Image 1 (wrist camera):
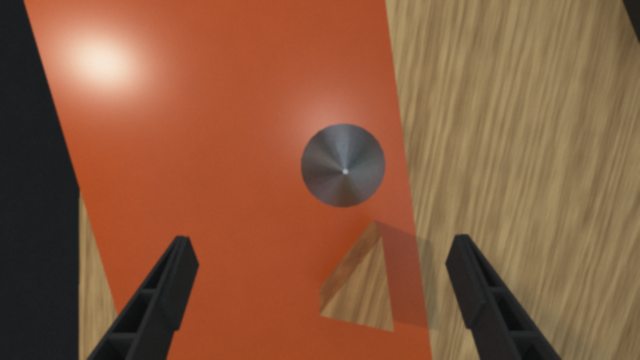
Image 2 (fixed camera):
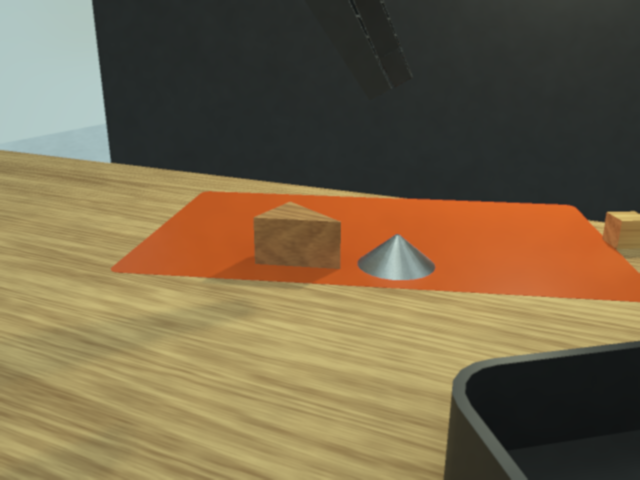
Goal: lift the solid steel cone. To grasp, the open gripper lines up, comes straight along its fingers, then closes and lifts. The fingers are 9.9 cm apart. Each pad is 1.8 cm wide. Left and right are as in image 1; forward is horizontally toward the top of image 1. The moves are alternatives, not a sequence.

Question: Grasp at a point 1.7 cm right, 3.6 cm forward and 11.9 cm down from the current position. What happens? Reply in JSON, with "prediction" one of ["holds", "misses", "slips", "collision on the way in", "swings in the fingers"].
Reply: {"prediction": "misses"}

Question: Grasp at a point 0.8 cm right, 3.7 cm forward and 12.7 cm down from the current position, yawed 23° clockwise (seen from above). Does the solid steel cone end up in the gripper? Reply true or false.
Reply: false

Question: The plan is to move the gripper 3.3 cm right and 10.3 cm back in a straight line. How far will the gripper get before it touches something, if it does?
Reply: All the way
